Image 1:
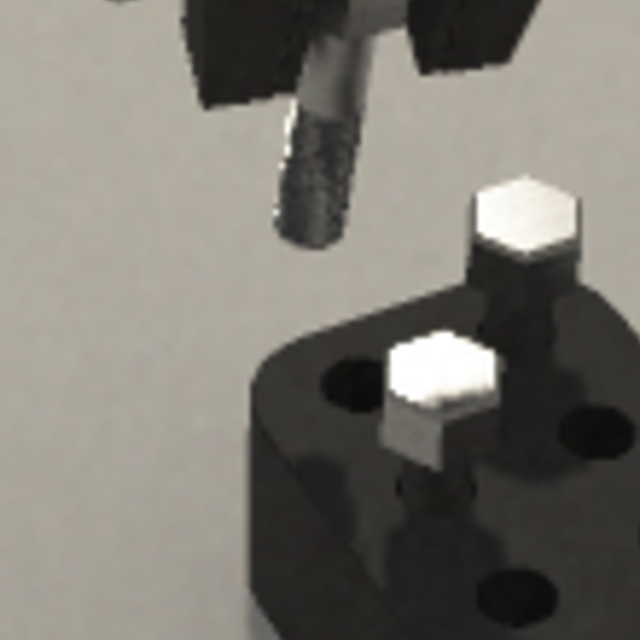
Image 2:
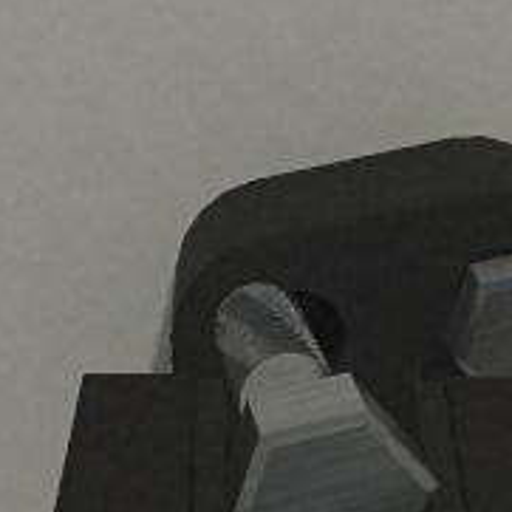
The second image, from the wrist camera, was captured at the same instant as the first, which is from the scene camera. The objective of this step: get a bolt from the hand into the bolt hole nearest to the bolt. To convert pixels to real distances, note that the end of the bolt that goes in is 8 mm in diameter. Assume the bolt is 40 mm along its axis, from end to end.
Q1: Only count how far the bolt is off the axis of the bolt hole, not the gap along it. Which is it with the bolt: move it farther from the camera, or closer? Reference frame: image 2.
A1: Move it farther from the camera, 7.0 mm.
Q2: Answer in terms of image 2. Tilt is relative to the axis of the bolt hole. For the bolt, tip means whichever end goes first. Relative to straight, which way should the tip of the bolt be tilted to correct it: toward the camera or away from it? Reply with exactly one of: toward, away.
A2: away
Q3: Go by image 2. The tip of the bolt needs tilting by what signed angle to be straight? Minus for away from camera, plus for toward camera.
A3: -2°
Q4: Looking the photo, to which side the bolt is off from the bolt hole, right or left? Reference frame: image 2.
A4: Left
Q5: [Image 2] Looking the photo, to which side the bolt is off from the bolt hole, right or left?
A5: Left
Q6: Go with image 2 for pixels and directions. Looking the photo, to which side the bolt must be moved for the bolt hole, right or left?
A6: Right
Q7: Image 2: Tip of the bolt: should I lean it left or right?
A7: Right.
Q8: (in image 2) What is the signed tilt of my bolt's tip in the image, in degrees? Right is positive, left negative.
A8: -5°
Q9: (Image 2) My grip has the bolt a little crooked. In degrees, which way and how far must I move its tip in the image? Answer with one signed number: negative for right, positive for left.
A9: -5°
